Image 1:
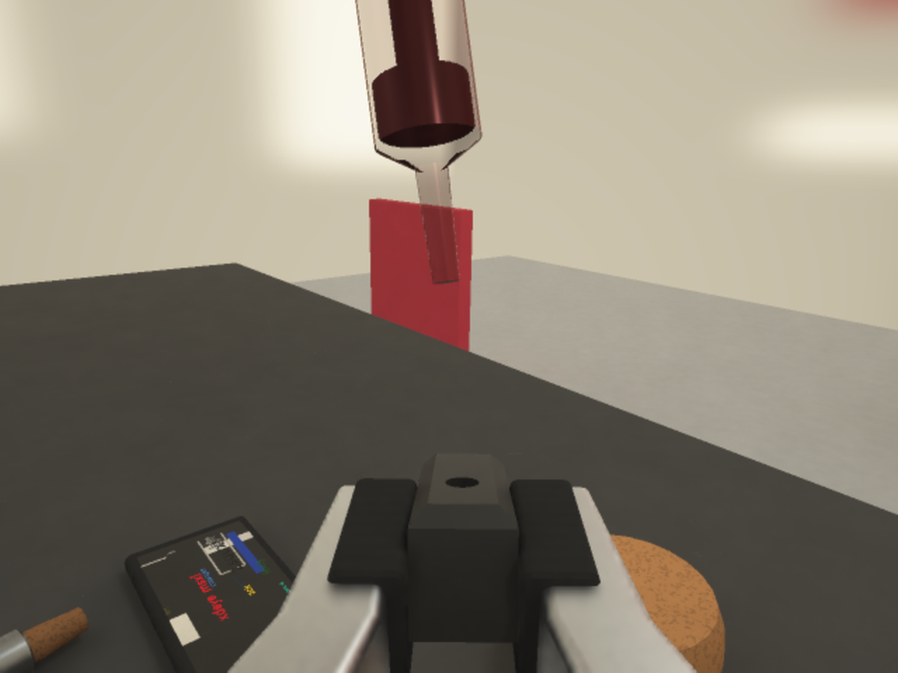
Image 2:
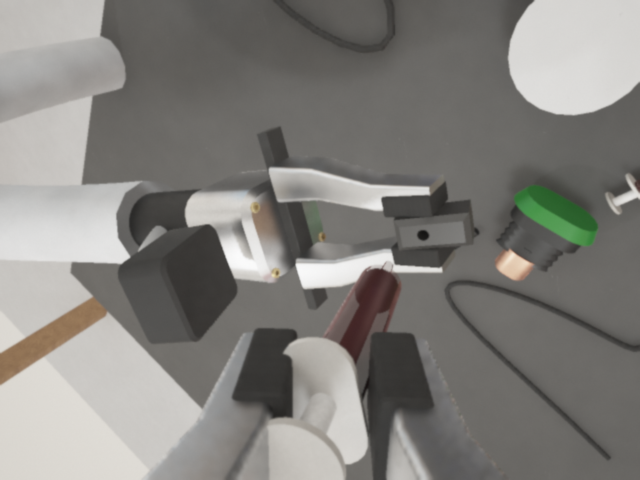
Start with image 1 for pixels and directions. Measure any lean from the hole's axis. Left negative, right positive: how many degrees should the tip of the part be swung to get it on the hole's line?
-7°
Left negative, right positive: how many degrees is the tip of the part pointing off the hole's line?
7°
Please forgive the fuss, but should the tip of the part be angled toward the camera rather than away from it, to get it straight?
No
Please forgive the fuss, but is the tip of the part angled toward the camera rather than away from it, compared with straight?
Yes
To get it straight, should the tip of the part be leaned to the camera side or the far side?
Lean it 4° to the far side.
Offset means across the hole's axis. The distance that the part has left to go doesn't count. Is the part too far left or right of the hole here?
left
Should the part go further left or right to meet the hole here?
right
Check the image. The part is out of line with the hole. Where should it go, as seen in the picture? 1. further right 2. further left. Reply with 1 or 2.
1
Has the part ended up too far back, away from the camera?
No
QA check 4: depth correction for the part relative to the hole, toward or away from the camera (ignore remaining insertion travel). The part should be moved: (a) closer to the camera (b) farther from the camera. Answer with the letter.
b
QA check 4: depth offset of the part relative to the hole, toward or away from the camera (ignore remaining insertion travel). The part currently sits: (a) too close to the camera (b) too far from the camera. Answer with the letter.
a
